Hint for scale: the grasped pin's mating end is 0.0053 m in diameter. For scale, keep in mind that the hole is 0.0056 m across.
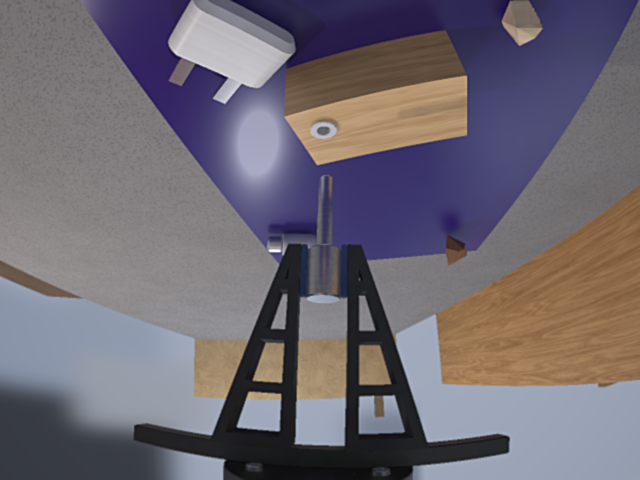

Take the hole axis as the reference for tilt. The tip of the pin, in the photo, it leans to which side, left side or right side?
right

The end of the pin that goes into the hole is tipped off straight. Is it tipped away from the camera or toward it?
away
